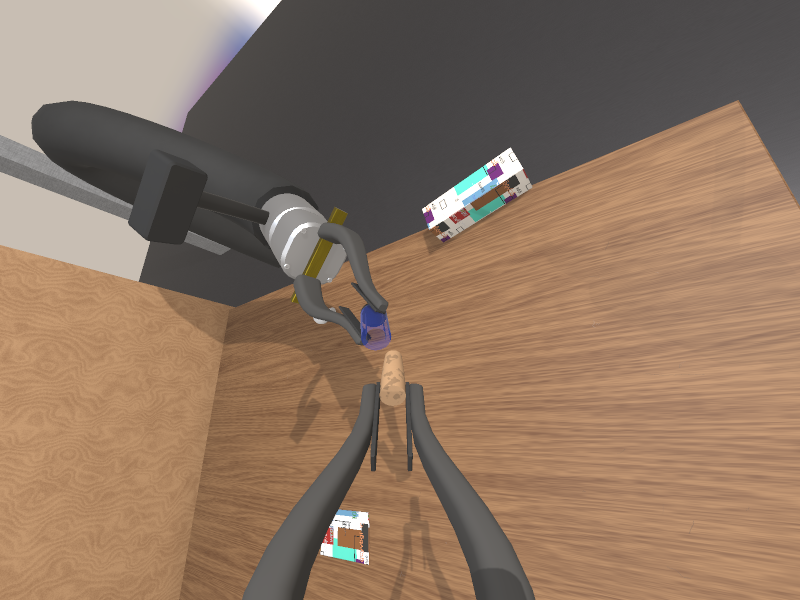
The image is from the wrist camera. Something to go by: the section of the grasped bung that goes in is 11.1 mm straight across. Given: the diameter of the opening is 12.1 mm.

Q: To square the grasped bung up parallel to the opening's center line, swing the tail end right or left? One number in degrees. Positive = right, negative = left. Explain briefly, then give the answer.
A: Tip at (393, 357)
20 mm back along its center line: (392, 383)
If it were straight, that would be at (397, 381)
The difference has a component of 5.2 px left
At about 2.15 px/mm, that's 5.2 / 2.15 = 2.4 mm
Its tail end leans asin(2.4 / 20) = 7° that way, so its tip points right
Answer: 7

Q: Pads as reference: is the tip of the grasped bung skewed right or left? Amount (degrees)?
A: 0 degrees
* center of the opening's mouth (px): (376, 337)
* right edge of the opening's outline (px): (386, 335)
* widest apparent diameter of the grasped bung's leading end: 17 px
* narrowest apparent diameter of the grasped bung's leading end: 14 px
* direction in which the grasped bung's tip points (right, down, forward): [-0.01, -0.45, 0.90]
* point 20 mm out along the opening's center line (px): (378, 355)
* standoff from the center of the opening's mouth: 24.7 mm
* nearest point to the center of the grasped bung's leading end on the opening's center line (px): (378, 360)
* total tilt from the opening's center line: 7 degrees
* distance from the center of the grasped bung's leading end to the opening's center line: 7.7 mm
